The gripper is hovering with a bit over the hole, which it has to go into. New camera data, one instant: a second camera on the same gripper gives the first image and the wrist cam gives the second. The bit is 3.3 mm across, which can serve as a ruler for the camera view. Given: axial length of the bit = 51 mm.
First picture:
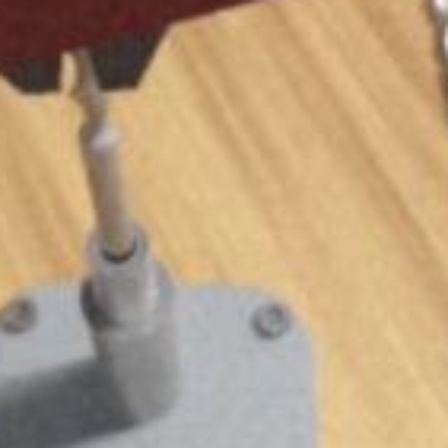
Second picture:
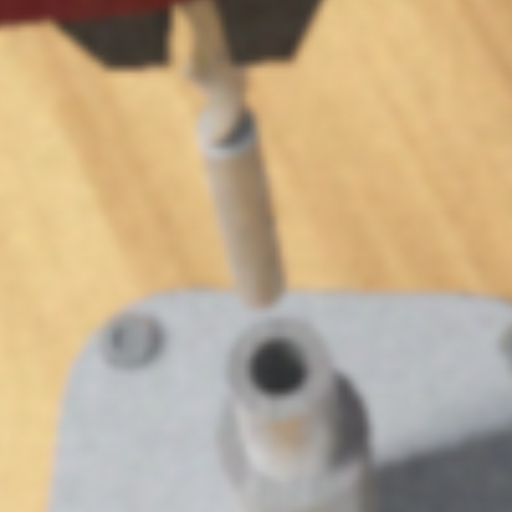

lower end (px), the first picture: [117, 241]
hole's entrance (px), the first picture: [117, 245]
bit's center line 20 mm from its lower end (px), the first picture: [99, 147]
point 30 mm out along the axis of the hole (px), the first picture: [89, 104]
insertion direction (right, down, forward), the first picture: [0.02, 0.59, 0.81]
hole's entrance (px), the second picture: [279, 367]
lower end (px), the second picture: [260, 286]
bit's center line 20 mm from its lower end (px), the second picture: [231, 148]
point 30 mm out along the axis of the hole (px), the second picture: [237, 172]
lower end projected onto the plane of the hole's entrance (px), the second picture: [269, 327]
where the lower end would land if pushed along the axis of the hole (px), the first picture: [123, 269]

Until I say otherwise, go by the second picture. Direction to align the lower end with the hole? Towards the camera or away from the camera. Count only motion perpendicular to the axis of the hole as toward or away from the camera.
towards

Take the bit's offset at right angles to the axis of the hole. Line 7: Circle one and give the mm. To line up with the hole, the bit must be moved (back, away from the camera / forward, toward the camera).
Forward, toward the camera, 2.7 mm

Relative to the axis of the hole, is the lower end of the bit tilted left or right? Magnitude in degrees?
0.0 degrees

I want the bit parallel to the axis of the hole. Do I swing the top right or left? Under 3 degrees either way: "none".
none
